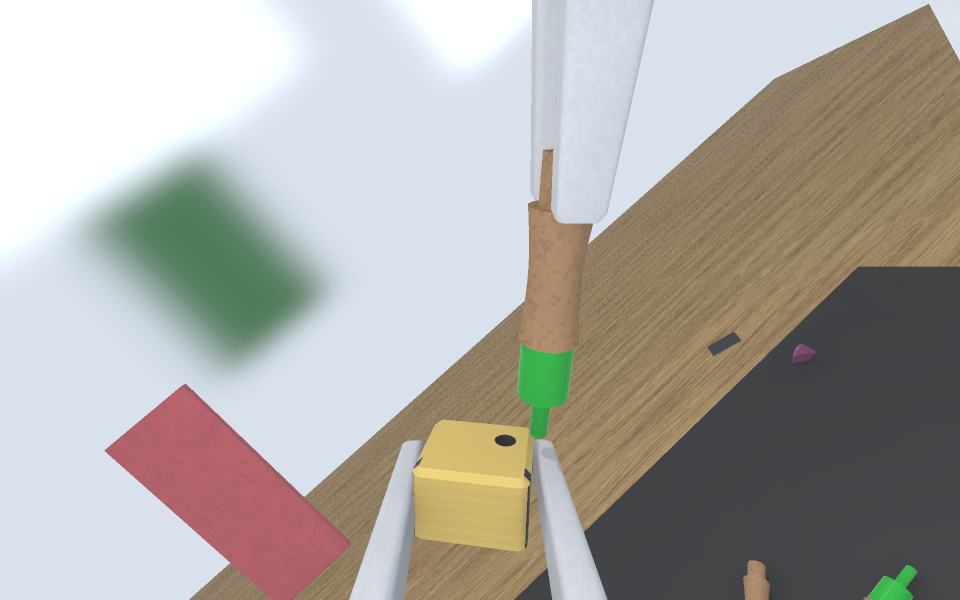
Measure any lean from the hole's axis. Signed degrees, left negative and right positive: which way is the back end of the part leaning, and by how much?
+2°

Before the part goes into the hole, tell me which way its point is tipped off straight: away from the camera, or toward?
Away

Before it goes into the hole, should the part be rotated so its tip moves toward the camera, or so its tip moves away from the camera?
It should be rotated so its tip moves toward the camera.

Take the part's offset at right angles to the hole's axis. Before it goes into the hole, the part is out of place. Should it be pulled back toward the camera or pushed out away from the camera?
Pulled back

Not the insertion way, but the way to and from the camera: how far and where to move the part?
2.2 mm closer to the camera

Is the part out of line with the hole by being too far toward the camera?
No

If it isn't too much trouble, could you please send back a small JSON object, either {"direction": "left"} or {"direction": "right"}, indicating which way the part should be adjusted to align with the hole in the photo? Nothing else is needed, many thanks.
{"direction": "left"}

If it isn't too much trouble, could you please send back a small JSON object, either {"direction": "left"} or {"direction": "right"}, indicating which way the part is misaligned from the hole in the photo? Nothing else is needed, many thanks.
{"direction": "right"}
